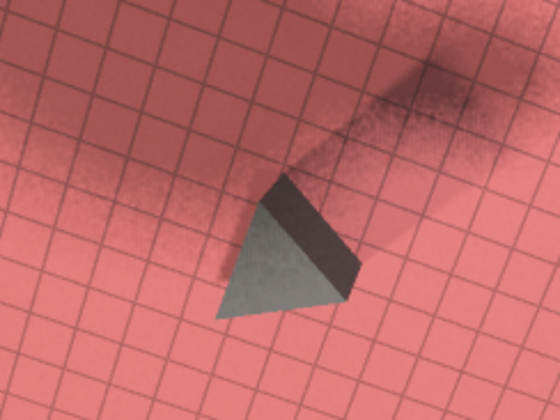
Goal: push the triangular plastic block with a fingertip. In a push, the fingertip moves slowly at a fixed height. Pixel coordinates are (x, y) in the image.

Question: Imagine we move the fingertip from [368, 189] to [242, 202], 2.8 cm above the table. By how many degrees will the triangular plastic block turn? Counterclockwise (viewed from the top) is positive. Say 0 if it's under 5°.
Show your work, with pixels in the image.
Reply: In the image, it goes mostly left.
The center of mass is at [285, 256]. Projected to the push's height, it's at [277, 269].
The push's line passes above the center of mass.
Pushing left, above the center of mass, turns it counterclockwise.
Answer: 36
